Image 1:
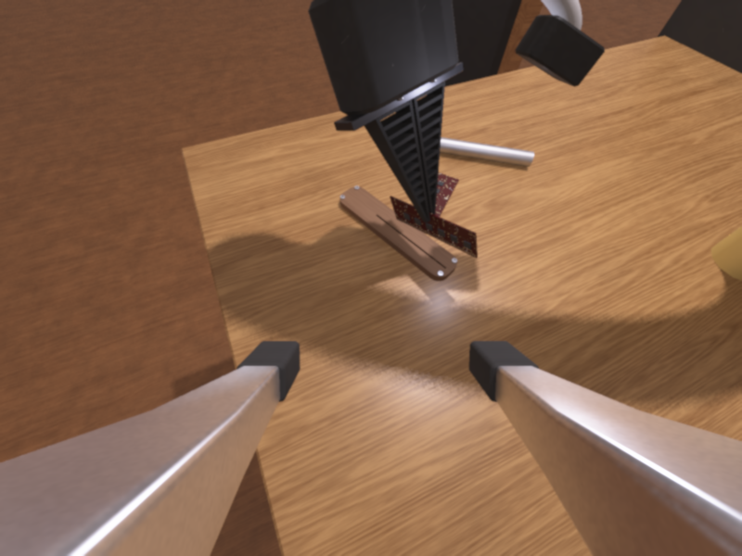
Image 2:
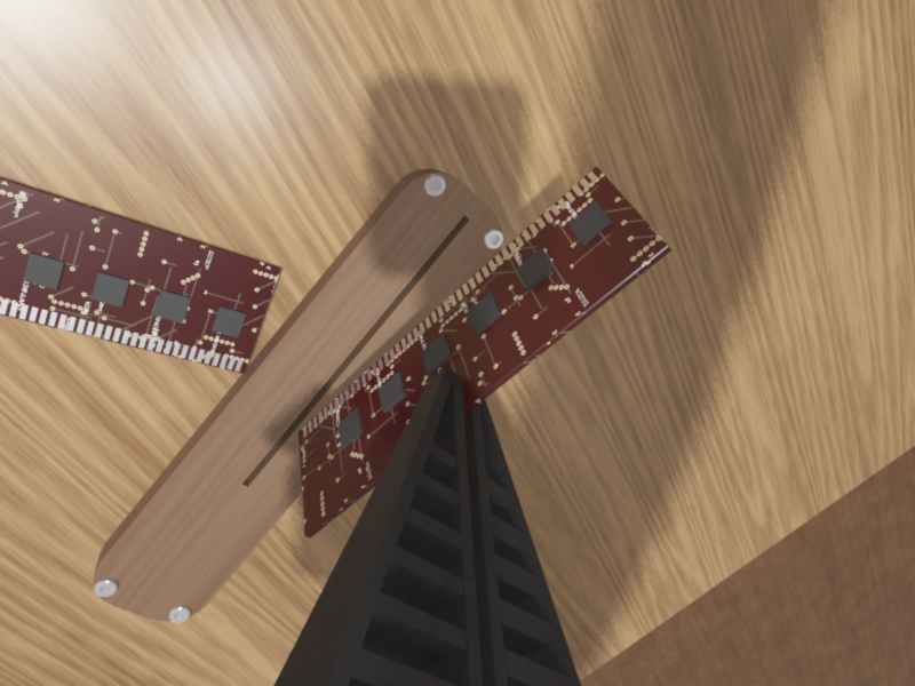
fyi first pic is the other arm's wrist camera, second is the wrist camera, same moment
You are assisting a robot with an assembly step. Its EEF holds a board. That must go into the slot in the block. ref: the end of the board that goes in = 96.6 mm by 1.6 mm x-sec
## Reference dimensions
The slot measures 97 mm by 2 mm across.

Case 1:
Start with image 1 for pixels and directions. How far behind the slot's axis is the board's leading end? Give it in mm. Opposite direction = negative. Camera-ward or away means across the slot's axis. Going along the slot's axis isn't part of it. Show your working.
Image 1: leading end at [433, 236], slot at [409, 240]
Image 2: leading end at [433, 313], slot at [353, 354]
Let g be the gap along the axis, d the offset away from image 1's camera, and s the offset to the right in image 1
s ≈ 22.3 mm
In image 1 it looks 7.4 mm out along the axis: 0.64 g + 0.77 d - 0.04 s = 7.4
In image 2 it looks -1.3 mm out along the axis: 0.42 g - 0.46 d - 0.78 s = -1.3
Solving: g = 26.2 mm, d = -11.0 mm
Final answer: -11.0
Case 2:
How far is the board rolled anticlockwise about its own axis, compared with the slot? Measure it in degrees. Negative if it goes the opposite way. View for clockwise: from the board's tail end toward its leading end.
0
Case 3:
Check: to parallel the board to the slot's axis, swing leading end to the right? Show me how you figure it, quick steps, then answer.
Leading end at [433, 236]
20 mm back along its center line: [430, 221]
If it were straight, that would be at [437, 222]
The difference has a component of 7.2 px to the left
At about 1.12 px/mm, that's 7.2 / 1.12 = 6.4 mm
Its tail end leans asin(6.4 / 20) = 19° that way, so its leading end points to the right
Final answer: no
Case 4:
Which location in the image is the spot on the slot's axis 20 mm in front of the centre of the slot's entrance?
[411, 227]
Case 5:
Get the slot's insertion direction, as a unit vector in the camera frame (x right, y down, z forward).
[-0.03, 0.54, 0.84]
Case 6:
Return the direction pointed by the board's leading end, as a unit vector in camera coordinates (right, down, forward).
[0.28, 0.59, 0.76]
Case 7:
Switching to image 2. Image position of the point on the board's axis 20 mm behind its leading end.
[453, 372]
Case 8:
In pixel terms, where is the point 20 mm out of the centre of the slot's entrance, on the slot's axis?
[367, 385]
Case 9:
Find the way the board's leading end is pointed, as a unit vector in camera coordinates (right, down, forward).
[-0.23, -0.65, 0.73]
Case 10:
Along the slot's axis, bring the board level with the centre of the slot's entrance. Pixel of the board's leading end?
[406, 281]
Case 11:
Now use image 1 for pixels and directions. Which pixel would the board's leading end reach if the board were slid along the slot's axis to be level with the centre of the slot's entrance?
[428, 253]
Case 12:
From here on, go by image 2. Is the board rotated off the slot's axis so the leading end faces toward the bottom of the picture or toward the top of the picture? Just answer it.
up
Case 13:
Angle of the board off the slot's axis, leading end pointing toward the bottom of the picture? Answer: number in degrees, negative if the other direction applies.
-18
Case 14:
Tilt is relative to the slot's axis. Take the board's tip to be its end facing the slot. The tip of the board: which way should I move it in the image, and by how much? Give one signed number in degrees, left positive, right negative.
4°
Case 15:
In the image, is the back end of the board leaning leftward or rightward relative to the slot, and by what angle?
Leftward, 4°
